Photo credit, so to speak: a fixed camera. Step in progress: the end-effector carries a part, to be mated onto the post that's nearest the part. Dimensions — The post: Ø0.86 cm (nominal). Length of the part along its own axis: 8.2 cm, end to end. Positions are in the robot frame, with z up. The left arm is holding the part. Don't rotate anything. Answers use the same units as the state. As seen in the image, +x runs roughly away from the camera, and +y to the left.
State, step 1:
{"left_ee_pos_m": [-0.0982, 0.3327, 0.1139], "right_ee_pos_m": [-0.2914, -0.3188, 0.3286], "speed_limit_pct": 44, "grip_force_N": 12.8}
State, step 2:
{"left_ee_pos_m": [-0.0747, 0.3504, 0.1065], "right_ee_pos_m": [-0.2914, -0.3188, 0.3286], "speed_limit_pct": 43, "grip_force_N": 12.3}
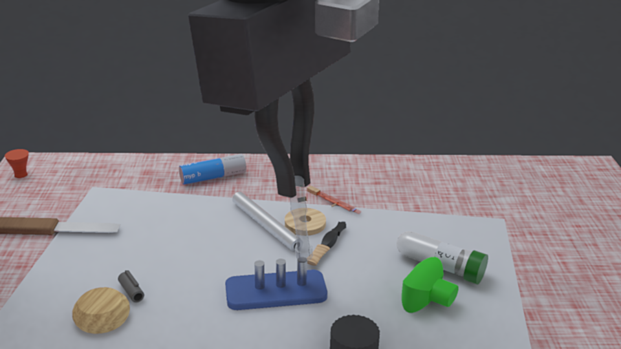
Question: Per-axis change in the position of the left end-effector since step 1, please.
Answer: [0.0235, 0.0177, -0.0074]
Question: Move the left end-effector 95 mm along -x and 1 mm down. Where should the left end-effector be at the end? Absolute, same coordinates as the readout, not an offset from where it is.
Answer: [-0.1697, 0.3504, 0.1055]
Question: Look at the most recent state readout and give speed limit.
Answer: 43%
